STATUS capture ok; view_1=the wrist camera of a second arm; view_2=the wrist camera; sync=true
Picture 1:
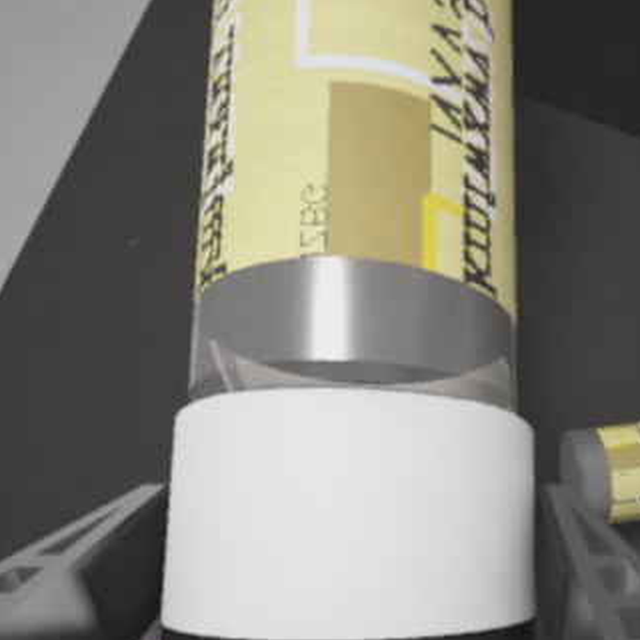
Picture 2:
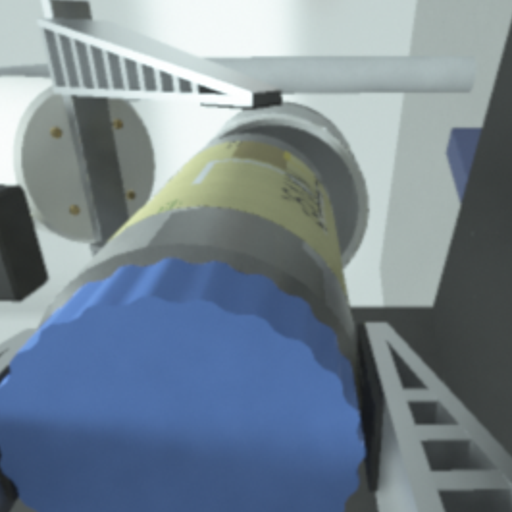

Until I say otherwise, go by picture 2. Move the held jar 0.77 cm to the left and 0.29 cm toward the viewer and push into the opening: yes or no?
No. That move goes the wrong way. Move the held jar 0.77 cm to the right and 0.29 cm toward the viewer. Then slide it straight in.
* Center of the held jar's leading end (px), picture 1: (361, 424)
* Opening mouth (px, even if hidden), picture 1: (364, 435)
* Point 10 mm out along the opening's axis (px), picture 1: (365, 384)
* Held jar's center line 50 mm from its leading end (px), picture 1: (367, 160)
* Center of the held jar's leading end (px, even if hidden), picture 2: (253, 216)
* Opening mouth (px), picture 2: (277, 212)
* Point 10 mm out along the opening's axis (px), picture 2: (276, 222)
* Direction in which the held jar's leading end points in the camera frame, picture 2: [-0.03, -0.48, 0.88]
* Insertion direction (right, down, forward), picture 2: [-0.03, -0.48, 0.88]
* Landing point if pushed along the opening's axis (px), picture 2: (253, 215)
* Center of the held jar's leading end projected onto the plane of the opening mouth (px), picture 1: (361, 425)

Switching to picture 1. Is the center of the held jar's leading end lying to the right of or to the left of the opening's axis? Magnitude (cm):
Left, 0.06 cm
